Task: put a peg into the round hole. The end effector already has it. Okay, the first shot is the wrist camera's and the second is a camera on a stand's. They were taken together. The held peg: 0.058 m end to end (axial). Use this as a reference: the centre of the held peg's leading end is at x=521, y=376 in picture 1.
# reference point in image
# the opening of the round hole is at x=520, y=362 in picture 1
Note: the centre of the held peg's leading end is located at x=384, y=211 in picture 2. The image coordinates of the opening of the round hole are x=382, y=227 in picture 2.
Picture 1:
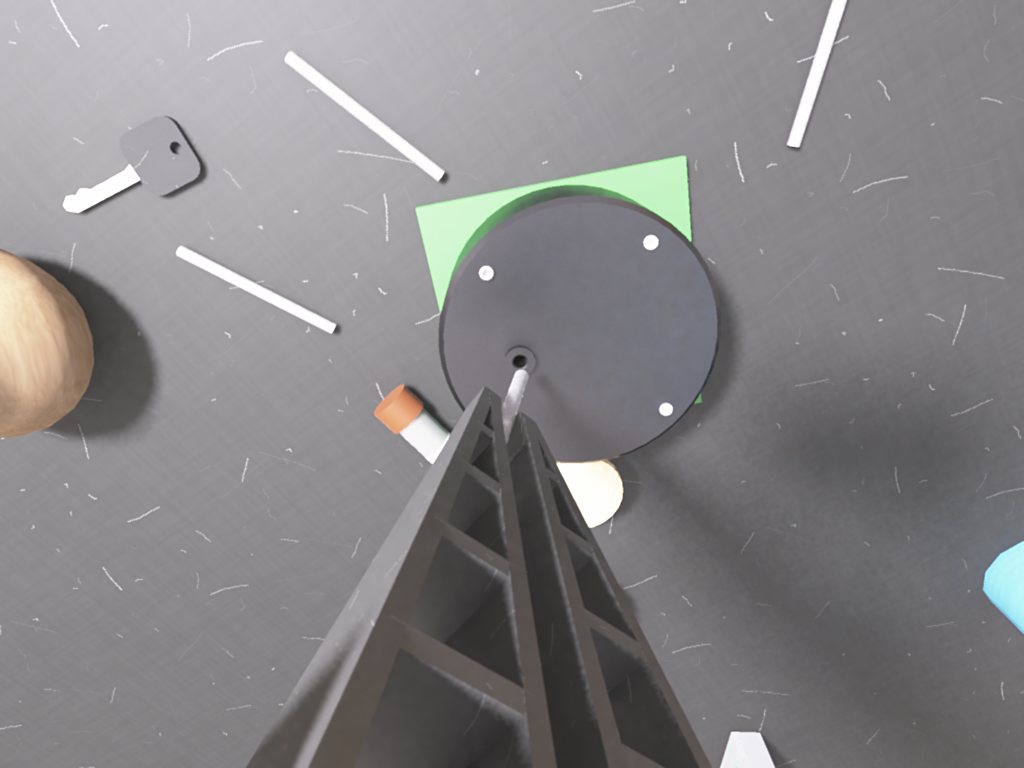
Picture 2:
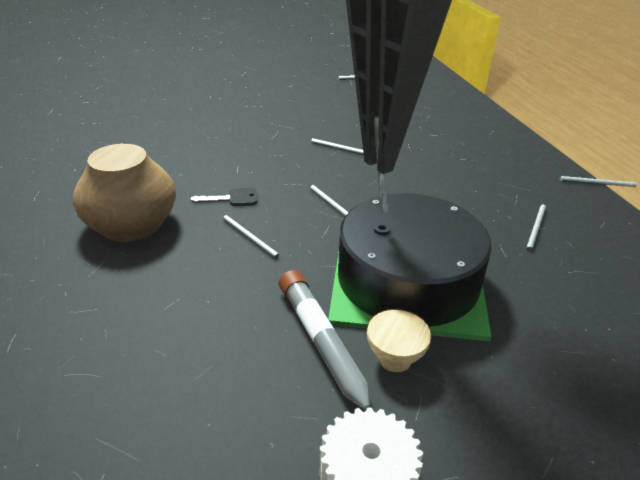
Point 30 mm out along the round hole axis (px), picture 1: x=523, y=402
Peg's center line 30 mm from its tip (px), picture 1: x=506, y=417
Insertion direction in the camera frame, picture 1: [-0.02, -0.40, 0.92]
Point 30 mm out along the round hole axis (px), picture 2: x=386, y=184
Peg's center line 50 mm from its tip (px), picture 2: x=378, y=130
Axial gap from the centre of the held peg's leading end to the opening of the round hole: 11.6 mm
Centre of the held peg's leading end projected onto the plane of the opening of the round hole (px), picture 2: x=382, y=227
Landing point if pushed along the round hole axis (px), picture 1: x=520, y=361
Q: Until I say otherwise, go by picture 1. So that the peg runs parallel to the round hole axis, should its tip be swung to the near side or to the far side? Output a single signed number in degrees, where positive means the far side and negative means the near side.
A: -3
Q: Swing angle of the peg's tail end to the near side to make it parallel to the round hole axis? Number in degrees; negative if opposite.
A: -3
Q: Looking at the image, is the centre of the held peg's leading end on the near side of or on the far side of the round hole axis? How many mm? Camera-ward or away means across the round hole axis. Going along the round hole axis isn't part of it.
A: Near side, 0.1 mm
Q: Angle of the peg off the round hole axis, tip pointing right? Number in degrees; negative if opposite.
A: 9
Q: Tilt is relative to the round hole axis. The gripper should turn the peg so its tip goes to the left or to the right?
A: So the tip goes to the left.
